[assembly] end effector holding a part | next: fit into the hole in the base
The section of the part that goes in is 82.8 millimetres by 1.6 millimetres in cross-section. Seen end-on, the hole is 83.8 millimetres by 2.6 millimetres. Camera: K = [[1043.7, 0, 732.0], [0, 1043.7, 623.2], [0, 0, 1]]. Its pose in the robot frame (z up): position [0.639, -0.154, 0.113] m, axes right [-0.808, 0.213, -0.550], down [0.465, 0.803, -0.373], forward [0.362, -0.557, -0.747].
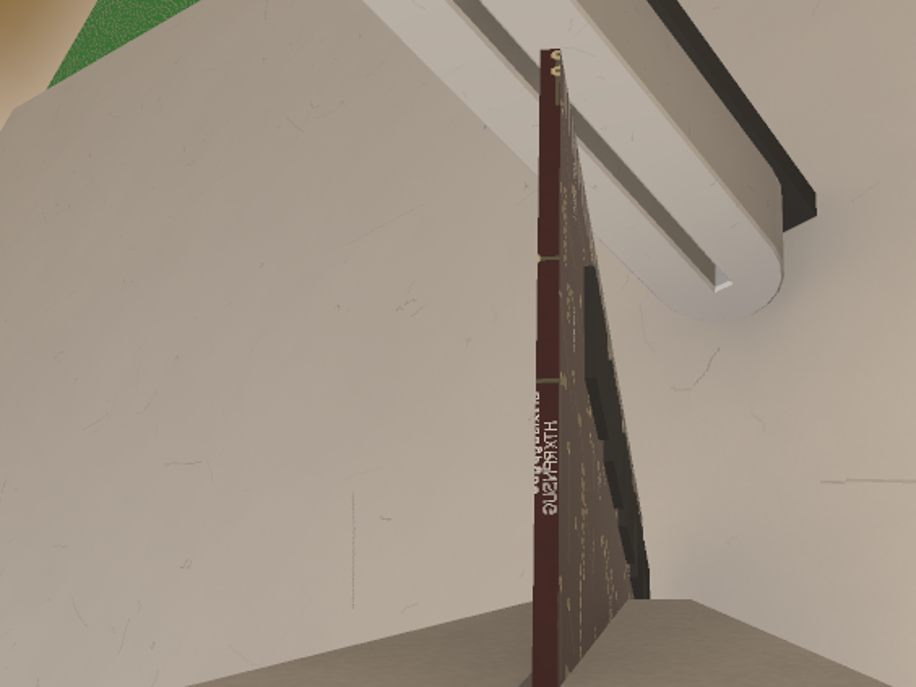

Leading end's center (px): (607,357)
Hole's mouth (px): (540,86)
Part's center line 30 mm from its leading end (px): (611,594)
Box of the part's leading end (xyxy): [544, 67, 641, 513]
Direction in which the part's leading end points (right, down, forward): [-0.06, -0.93, 0.36]
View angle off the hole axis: 37 deg
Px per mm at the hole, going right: 8.0
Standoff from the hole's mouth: 40 mm
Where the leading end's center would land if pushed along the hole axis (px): (624,125)
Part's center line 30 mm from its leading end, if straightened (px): (591,583)
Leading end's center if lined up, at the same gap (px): (510,323)
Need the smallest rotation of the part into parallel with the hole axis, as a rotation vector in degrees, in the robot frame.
[6, -2, 0]
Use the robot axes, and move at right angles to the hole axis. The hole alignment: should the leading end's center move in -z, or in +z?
+z
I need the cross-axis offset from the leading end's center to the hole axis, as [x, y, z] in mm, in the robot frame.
[5.2, -1.4, 10.4]
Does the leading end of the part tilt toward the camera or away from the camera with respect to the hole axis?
Toward
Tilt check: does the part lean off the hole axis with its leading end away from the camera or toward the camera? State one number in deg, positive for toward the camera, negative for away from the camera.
5
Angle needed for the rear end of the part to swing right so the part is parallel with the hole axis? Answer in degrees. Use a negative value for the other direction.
-4
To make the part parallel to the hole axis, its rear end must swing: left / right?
Left
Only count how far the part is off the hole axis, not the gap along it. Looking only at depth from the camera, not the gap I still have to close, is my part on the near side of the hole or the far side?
It's on the far side.
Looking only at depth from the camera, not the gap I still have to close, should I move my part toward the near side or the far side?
Toward the near side.
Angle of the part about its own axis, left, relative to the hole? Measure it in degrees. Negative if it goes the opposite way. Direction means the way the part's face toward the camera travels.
-33
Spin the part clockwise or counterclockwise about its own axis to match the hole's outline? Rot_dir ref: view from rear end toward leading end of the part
Counterclockwise
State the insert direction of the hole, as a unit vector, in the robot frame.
[-0.26, -0.97, 0.00]
